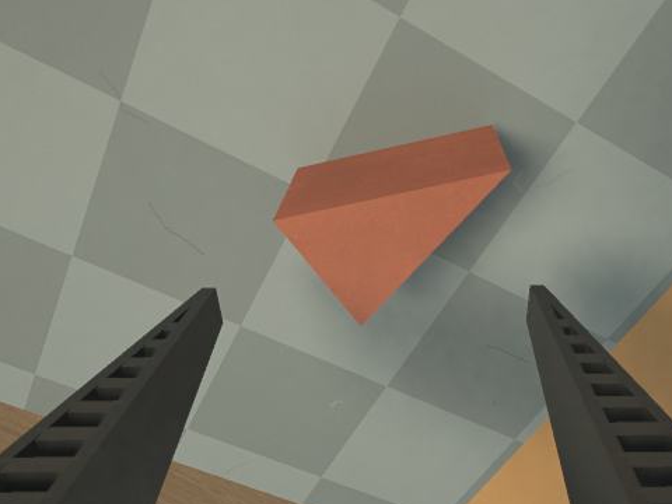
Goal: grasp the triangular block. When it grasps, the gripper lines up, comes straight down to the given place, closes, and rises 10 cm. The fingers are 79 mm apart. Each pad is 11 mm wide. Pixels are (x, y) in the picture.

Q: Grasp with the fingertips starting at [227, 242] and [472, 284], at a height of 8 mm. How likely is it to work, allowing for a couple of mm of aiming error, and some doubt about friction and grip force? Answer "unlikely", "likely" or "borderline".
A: borderline
